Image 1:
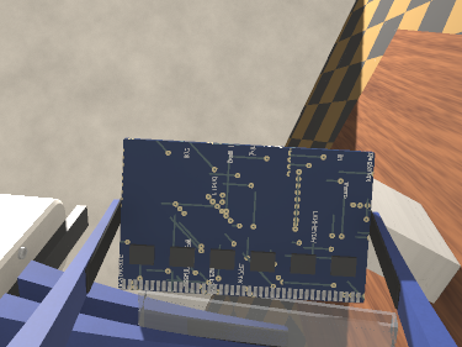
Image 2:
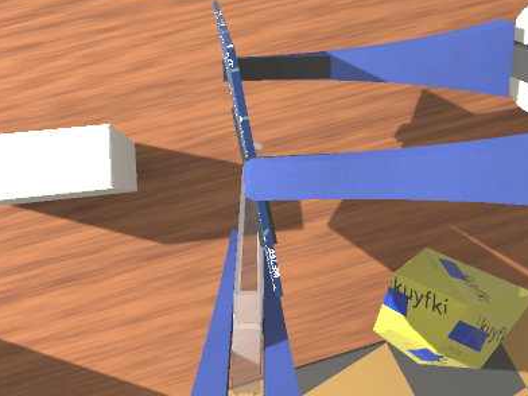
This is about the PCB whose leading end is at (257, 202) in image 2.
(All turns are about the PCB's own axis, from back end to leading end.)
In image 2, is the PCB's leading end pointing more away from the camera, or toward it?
away
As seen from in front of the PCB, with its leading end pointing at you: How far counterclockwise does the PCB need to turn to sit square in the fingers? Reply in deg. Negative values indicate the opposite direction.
0
